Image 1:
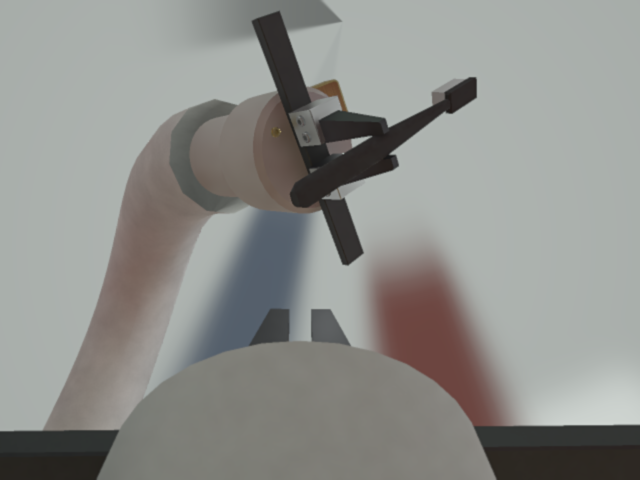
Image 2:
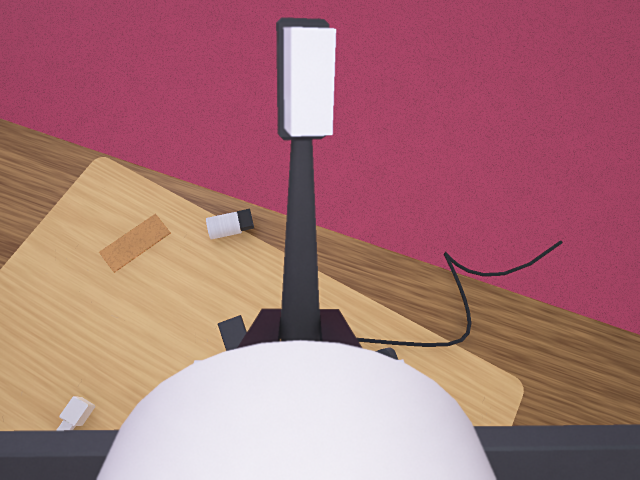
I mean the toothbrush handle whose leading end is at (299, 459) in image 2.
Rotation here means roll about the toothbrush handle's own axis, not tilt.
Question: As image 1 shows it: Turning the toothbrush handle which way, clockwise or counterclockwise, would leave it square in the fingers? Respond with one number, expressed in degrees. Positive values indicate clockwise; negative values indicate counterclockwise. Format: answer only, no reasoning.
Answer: -12
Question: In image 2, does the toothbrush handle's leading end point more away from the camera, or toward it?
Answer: away
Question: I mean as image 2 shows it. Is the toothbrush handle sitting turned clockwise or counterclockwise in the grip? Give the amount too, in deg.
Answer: counterclockwise, 12°
